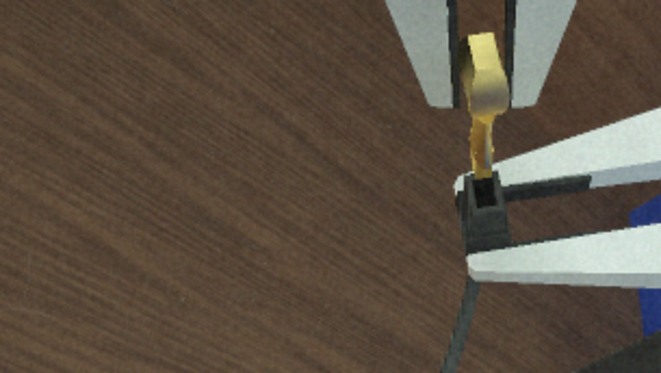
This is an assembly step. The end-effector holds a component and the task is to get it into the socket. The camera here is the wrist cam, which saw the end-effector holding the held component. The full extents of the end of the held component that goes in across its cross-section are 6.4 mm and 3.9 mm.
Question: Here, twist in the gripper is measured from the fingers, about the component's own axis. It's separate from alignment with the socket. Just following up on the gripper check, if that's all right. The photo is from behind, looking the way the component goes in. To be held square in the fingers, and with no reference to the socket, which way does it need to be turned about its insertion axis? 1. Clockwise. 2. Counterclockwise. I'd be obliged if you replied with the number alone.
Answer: 1
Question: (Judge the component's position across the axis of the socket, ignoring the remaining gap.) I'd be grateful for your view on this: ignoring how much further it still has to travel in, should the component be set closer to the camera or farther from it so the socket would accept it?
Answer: closer
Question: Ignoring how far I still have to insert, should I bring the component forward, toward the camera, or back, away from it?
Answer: I should bring it forward.
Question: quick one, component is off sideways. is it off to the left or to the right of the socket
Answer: to the left
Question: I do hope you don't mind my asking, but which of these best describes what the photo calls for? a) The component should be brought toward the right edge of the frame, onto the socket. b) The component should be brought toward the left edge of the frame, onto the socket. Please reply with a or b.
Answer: a
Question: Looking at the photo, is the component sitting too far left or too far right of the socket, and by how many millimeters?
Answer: Too far left, 1.1 mm
